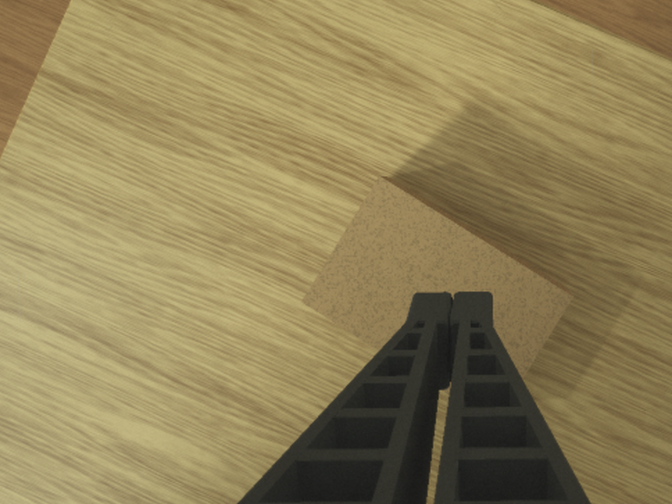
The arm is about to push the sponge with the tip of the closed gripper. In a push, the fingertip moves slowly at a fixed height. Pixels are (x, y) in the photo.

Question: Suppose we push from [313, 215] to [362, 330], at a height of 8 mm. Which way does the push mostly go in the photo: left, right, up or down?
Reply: down

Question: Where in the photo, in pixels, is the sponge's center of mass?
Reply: [439, 294]

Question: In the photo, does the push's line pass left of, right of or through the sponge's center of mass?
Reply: Left of it

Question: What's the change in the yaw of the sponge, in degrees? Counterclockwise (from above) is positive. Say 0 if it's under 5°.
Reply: 36
